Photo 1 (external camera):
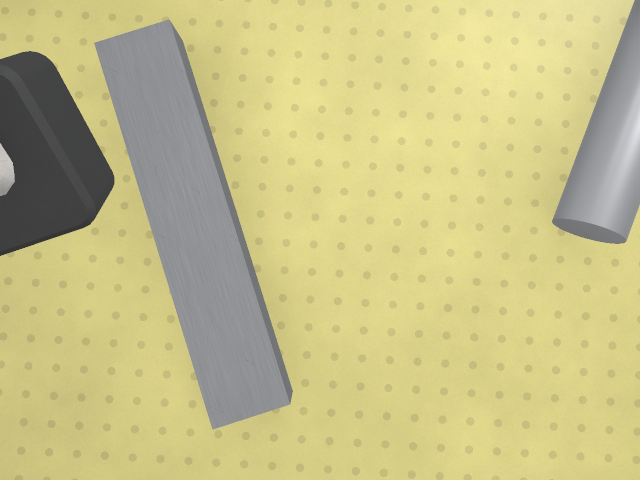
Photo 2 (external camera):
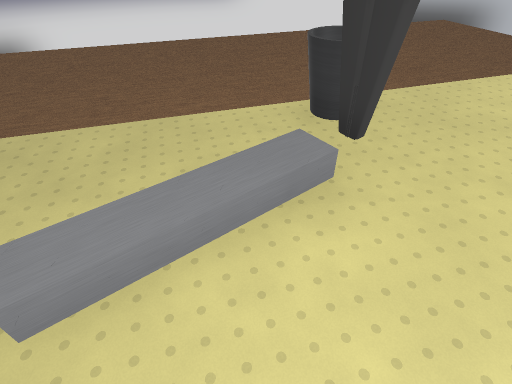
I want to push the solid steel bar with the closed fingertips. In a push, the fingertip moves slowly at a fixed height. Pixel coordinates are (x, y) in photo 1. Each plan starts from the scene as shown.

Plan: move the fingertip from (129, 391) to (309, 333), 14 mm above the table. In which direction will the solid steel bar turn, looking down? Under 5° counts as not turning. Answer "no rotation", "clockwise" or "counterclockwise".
counterclockwise

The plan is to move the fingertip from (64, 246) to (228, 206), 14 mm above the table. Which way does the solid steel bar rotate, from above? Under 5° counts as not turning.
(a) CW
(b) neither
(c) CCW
a

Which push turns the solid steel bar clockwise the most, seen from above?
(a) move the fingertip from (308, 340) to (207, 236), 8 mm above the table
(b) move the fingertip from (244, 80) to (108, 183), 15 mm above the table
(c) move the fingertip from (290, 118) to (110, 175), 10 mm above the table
(a)

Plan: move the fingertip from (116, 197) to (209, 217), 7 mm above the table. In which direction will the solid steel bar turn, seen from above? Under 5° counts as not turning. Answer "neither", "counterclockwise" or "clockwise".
clockwise

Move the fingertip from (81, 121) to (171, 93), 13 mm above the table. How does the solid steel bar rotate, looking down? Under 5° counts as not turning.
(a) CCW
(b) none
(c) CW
c

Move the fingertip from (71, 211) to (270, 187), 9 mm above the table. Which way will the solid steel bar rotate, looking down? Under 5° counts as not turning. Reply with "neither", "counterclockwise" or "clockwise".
clockwise
